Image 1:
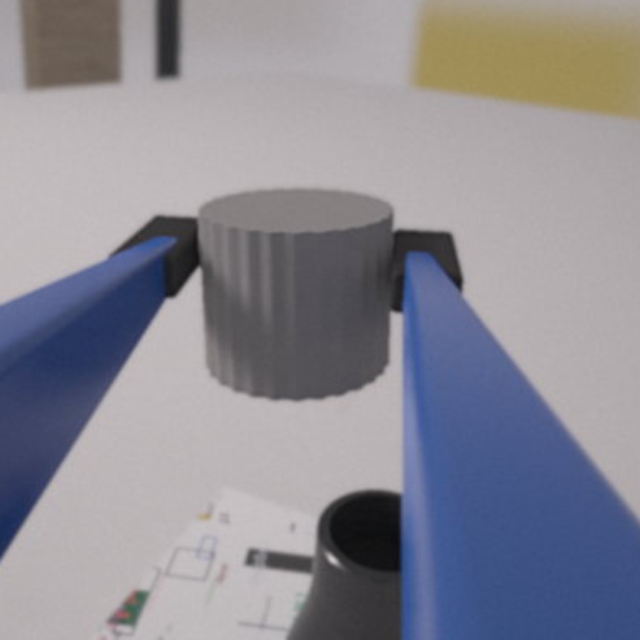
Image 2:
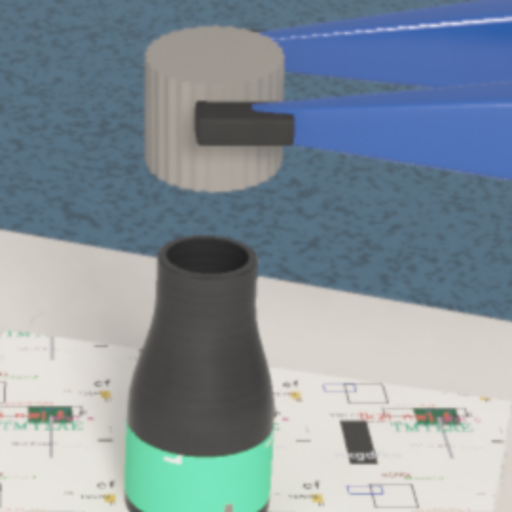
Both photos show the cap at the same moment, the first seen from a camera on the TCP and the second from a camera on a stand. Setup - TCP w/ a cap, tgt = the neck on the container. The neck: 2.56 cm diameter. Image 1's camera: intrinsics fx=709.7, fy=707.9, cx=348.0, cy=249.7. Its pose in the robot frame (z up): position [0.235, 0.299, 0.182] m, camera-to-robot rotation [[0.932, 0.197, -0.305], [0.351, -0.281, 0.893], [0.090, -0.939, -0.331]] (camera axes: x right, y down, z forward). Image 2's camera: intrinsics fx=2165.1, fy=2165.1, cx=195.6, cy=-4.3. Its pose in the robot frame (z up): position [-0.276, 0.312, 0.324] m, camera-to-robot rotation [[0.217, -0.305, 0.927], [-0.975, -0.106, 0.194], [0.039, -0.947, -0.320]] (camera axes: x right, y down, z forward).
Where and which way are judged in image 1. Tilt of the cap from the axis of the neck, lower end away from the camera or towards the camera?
towards
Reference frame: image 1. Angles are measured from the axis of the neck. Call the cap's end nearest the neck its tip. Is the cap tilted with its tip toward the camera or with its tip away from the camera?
It's tilted 3° with its tip toward the camera.
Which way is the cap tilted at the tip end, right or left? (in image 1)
Right
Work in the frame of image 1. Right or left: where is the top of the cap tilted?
left
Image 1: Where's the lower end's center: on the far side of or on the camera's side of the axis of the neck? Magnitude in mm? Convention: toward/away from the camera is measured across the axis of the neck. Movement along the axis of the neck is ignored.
1.7 mm to the far side
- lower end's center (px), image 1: [298, 357]
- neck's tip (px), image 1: [383, 530]
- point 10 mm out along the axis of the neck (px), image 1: [388, 487]
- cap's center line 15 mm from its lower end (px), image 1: [297, 277]
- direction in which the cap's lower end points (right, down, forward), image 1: [-0.01, 0.96, 0.29]
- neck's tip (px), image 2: [207, 255]
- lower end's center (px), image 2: [213, 159]
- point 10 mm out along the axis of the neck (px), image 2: [209, 219]
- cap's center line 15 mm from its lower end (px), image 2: [214, 102]
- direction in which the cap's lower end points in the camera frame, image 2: [0.00, 0.92, 0.40]
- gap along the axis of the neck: 34.4 mm
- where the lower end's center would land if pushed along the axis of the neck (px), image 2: [207, 289]
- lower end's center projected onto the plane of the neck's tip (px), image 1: [286, 513]
